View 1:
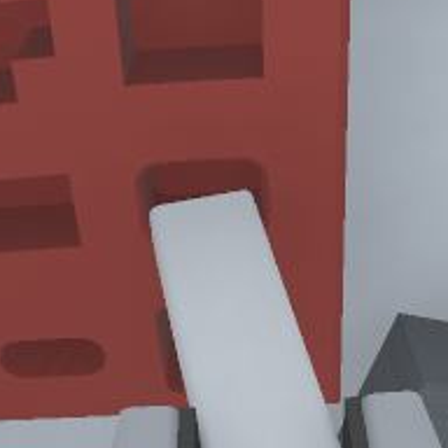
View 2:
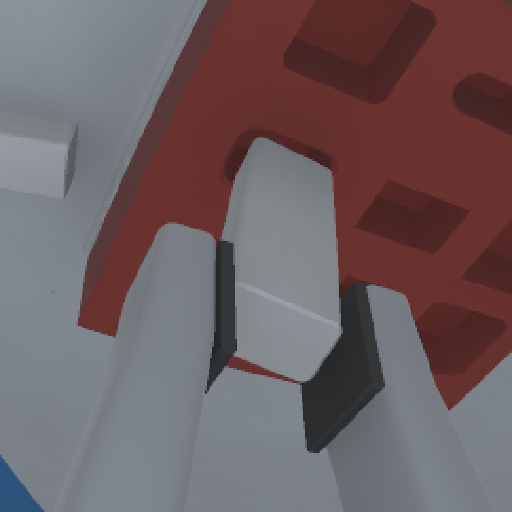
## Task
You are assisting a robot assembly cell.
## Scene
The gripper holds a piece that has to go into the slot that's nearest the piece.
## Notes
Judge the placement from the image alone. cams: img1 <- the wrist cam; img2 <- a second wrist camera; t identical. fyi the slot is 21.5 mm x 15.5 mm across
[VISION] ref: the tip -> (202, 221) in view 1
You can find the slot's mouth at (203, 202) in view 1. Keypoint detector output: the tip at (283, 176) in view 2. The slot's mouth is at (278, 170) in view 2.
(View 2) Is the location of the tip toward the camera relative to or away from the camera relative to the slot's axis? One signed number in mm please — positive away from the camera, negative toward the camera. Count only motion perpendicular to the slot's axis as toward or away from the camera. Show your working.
View 2: tip at (283, 176), slot at (278, 170)
View 1: tip at (202, 221), slot at (203, 202)
Let g be the gap along the axis, d the offset away from view 2's camera, and s the offset to the right in view 2
s ≈ 1.0 mm
In view 2 it looks 1.2 mm out along the axis: 0.62 g + 0.79 d = 1.2
In view 1 it looks 3.3 mm out along the axis: 0.53 g - 0.67 d + 0.53 s = 3.3
Solving: g = 3.6 mm, d = -1.3 mm
Answer: -1.3
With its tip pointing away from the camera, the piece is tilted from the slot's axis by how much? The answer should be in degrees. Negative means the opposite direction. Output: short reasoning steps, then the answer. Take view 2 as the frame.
Tip at (283, 176)
50 mm back along its center line: (272, 306)
If it were straight, that would be at (303, 365)
The difference has a component of 52.3 px toward the camera
At about 3.99 px/mm, that's 52.3 / 3.99 = 13.1 mm
Its tail end leans asin(13.1 / 50) = 15° that way, so its tip points away from the camera
Answer: 15
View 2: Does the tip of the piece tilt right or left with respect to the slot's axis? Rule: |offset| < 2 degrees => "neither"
Right
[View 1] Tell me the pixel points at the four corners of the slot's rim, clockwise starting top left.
(139, 168), (261, 161), (264, 235), (149, 241)
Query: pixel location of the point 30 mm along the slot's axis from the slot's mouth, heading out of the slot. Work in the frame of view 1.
(197, 308)
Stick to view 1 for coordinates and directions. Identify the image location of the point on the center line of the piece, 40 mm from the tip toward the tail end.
(254, 405)
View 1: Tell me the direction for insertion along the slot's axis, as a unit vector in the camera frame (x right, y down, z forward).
[-0.12, -0.65, 0.75]
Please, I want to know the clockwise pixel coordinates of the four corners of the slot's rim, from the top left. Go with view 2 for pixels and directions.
(248, 127), (338, 160), (305, 210), (218, 180)
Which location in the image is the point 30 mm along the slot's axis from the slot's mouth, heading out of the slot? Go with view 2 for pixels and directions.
(287, 269)
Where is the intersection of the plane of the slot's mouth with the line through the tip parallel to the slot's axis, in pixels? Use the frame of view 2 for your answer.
(282, 165)
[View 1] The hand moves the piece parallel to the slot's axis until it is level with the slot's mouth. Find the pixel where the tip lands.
(202, 210)
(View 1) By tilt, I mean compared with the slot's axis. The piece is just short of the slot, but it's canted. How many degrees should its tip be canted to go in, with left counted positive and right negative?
-13°
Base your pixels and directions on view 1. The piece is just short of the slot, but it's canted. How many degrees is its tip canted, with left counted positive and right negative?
+13°
